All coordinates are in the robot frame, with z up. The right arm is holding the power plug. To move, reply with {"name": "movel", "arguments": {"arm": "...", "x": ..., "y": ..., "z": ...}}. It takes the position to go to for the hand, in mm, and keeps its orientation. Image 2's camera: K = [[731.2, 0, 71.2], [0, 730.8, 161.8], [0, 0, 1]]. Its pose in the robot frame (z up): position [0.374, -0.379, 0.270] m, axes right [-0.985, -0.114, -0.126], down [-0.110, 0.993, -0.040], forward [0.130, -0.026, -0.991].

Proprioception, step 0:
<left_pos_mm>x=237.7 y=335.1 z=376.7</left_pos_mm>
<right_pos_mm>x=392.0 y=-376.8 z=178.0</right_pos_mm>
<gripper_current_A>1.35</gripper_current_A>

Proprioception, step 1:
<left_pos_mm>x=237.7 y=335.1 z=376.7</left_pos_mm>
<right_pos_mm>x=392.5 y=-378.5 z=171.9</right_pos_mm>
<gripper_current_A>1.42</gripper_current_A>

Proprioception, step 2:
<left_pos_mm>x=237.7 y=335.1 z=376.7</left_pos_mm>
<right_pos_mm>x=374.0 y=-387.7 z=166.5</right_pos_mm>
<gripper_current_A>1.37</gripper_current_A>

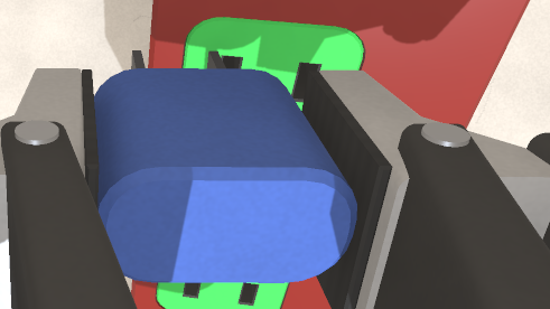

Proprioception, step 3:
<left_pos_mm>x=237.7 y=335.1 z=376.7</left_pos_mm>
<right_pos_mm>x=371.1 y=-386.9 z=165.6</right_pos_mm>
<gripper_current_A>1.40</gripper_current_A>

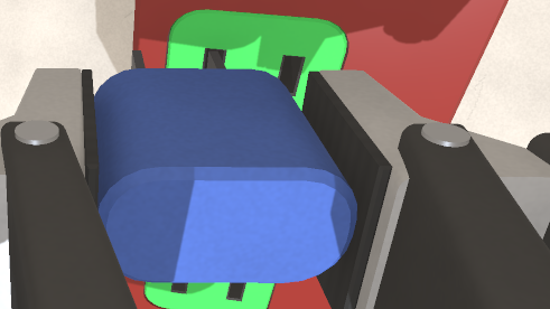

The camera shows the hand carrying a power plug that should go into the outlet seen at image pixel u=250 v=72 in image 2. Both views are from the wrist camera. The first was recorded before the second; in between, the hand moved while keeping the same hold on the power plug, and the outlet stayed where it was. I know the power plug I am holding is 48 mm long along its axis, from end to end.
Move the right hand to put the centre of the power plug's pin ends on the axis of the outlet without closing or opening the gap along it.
{"name": "movel", "arguments": {"arm": "right", "x": 358.1, "y": -386.2, "z": 164.8}}
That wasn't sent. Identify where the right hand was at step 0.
x=392.0 y=-376.8 z=178.0
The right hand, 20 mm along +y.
{"name": "movel", "arguments": {"arm": "right", "x": 371.1, "y": -366.9, "z": 165.6}}
